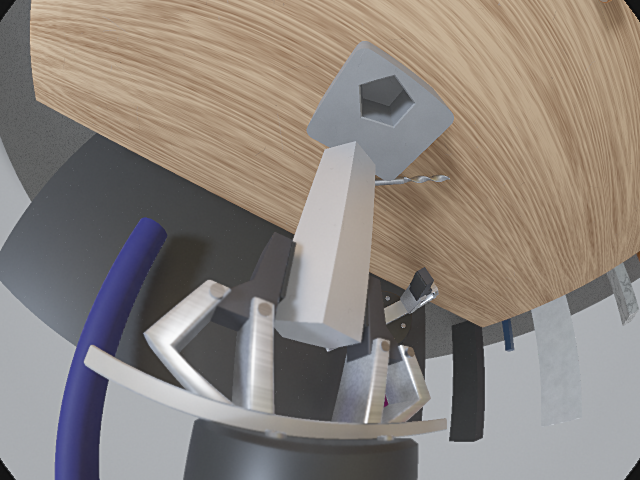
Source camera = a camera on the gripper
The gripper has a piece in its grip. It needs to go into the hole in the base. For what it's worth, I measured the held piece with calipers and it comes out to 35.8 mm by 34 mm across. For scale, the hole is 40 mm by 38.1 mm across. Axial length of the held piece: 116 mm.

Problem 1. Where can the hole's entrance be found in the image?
(385, 102)
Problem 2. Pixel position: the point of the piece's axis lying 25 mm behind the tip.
(343, 185)
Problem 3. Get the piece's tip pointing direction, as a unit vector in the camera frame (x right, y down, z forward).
[0.19, -0.77, 0.61]
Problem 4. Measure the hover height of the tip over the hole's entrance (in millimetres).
32.0
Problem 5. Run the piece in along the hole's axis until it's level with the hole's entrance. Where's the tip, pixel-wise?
(351, 141)
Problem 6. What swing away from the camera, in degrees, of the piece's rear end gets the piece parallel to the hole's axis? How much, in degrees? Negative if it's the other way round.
1
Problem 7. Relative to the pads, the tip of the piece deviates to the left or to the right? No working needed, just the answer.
Right
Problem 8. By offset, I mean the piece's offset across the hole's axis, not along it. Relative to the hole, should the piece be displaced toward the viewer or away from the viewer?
Toward the viewer
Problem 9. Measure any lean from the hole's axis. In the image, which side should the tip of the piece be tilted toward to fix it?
Left
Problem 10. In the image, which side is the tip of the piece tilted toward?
Right
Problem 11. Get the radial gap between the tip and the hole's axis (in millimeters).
42.8
